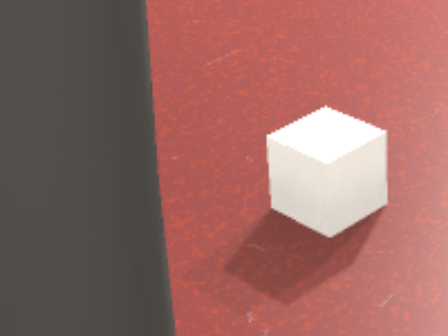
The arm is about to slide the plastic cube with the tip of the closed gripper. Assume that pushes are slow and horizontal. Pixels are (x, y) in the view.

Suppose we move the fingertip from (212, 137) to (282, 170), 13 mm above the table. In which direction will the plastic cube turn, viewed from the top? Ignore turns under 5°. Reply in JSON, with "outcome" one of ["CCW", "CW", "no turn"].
{"outcome": "CCW"}

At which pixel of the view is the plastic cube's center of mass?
(327, 170)

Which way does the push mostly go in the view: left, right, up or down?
right
